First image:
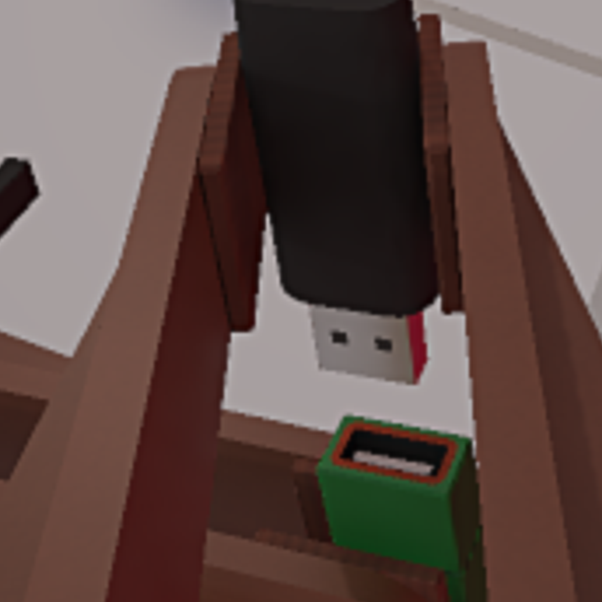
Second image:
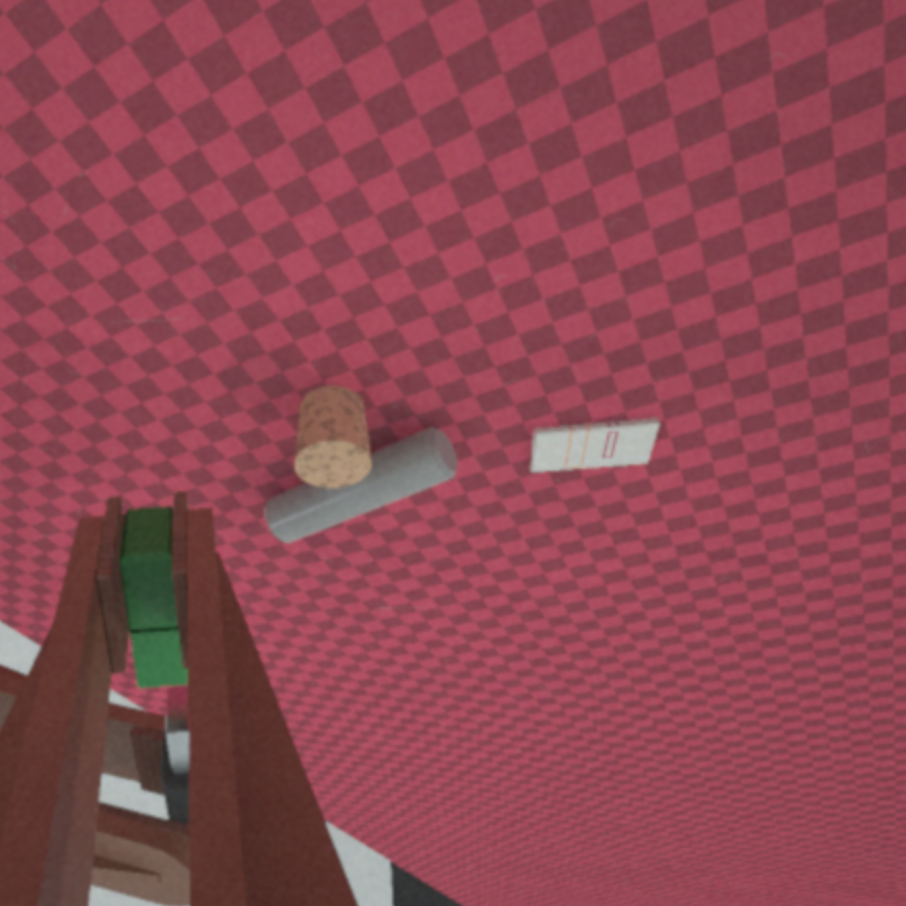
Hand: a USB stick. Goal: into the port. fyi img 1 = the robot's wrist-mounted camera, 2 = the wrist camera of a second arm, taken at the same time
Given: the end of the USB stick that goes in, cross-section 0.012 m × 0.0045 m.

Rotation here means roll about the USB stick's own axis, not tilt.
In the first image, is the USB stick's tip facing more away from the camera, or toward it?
Away
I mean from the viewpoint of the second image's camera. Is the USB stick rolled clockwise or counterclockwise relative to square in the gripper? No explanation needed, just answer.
Counterclockwise
